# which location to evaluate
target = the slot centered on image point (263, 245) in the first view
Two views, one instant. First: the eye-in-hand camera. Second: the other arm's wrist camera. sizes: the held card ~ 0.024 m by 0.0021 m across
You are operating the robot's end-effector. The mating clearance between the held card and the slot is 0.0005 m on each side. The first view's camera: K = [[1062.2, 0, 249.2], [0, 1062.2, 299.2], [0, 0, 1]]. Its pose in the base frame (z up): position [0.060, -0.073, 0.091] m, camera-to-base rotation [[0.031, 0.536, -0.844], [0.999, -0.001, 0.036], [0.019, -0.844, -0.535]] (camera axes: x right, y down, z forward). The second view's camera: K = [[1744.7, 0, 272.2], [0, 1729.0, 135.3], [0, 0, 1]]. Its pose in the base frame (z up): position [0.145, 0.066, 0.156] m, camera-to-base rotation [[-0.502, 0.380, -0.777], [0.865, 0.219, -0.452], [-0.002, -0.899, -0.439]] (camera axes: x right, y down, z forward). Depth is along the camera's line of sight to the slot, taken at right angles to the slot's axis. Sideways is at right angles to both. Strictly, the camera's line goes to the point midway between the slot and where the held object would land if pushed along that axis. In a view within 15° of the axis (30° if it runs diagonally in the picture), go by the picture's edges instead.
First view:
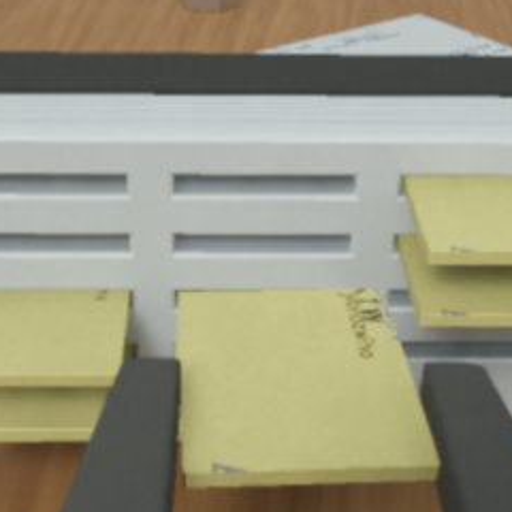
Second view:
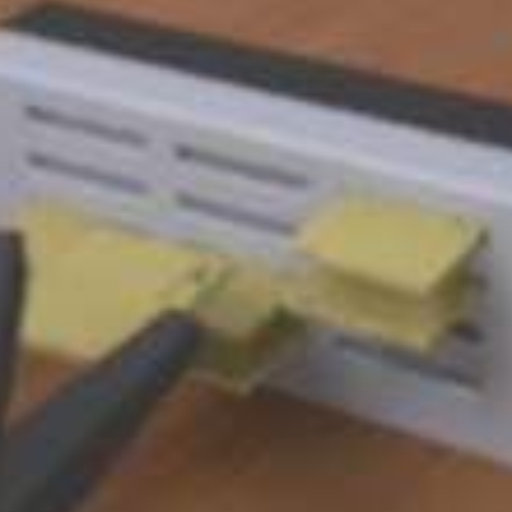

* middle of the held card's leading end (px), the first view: (281, 296)
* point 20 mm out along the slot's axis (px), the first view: (269, 324)
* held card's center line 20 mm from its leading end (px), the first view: (298, 398)
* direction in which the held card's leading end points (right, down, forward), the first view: [-0.07, -0.53, 0.85]
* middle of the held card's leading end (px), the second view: (166, 249)
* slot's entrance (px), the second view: (240, 220)
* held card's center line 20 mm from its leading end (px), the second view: (93, 309)
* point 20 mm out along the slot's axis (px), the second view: (174, 273)
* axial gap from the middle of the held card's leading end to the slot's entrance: 23.4 mm
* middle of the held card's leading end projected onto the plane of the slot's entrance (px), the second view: (245, 188)
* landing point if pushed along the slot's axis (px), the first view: (271, 205)
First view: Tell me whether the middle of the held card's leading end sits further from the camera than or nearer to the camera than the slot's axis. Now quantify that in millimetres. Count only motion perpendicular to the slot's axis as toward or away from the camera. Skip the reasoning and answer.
6.1 mm nearer
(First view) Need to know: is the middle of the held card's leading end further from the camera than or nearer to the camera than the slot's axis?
nearer
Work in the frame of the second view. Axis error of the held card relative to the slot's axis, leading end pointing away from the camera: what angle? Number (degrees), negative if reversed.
+2
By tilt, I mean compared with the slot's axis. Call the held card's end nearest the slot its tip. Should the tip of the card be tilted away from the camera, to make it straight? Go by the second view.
No
